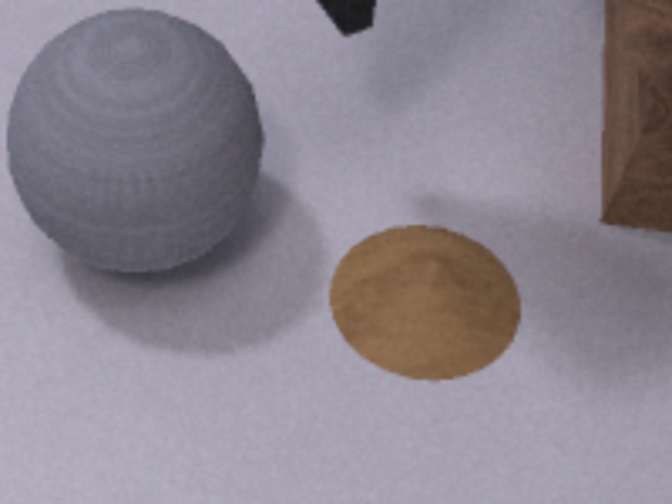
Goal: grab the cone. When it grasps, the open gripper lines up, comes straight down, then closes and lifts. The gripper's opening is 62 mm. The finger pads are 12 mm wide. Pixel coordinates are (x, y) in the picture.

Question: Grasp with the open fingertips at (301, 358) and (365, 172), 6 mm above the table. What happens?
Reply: The fingers miss it, and close on air.
